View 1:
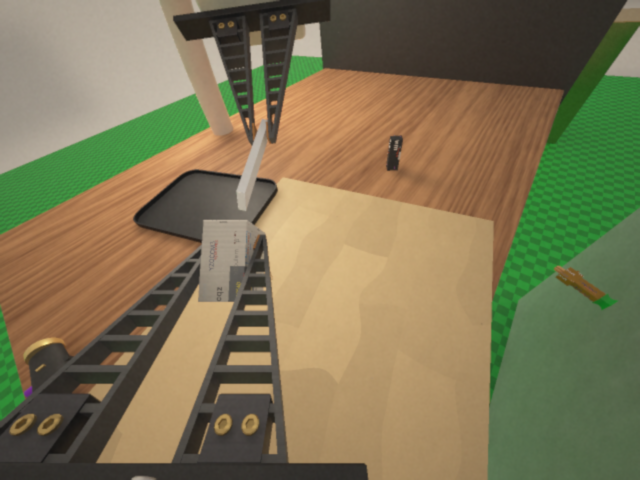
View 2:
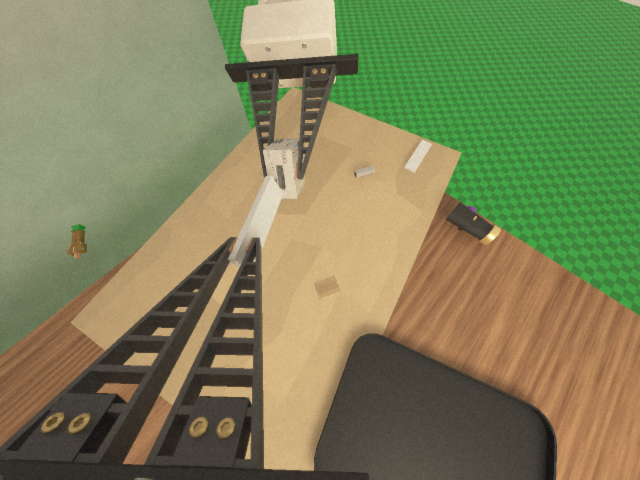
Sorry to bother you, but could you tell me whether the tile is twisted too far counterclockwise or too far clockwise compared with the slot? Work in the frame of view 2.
Counterclockwise
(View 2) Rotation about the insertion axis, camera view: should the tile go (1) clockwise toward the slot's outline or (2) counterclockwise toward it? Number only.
1
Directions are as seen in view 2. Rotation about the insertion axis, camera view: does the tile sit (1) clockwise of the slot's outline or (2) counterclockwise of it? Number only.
2
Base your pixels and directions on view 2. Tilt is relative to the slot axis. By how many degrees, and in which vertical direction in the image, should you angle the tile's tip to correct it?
22° down
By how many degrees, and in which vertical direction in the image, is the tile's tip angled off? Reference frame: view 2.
22° up
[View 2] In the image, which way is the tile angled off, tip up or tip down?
Tip up
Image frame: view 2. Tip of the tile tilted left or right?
Right
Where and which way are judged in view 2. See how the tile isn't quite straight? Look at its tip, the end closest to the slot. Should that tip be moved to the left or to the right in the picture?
Left
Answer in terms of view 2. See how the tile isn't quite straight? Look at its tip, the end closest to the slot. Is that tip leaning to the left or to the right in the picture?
Right
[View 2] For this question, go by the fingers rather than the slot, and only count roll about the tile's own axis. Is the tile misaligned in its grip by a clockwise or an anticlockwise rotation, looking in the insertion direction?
Anticlockwise
